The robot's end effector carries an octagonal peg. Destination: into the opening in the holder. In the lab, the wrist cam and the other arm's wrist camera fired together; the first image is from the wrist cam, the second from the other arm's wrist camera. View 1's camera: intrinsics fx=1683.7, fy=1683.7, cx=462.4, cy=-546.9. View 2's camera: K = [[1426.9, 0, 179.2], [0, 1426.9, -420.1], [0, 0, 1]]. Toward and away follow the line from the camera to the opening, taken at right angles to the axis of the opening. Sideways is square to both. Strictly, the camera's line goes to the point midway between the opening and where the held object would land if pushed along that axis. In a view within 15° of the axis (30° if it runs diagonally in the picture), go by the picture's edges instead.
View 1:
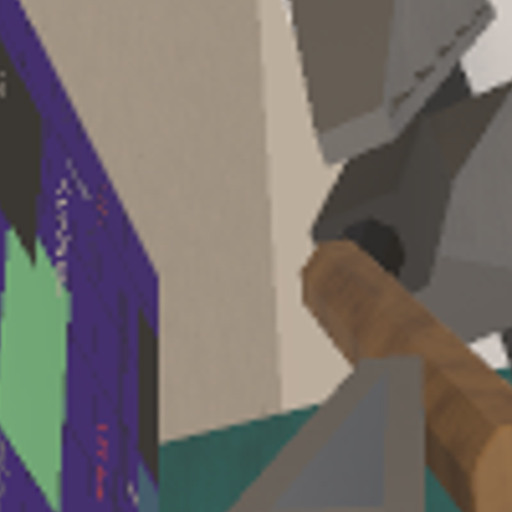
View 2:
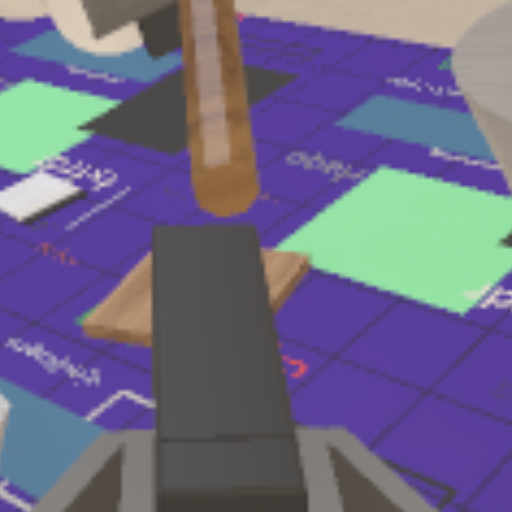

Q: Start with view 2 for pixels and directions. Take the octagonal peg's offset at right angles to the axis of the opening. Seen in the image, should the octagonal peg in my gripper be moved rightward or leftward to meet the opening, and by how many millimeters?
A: Leftward, 3.2 mm
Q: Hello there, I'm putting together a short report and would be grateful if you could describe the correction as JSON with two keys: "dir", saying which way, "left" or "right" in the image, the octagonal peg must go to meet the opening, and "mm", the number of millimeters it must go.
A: {"dir": "left", "mm": 3.2}
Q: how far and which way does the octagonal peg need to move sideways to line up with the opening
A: 3.2 mm left
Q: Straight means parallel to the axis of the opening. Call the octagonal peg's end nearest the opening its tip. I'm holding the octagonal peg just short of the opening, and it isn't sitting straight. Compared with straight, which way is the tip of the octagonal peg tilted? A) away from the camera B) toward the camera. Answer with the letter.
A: A
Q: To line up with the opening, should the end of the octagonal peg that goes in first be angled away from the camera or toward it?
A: toward
